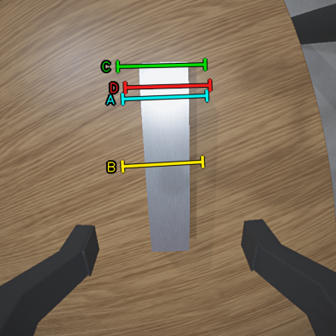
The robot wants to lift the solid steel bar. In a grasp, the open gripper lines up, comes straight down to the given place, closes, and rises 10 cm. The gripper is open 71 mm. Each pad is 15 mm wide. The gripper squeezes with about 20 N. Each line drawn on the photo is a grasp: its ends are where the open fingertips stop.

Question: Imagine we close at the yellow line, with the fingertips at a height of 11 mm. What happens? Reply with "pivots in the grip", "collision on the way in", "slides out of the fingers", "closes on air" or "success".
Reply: success
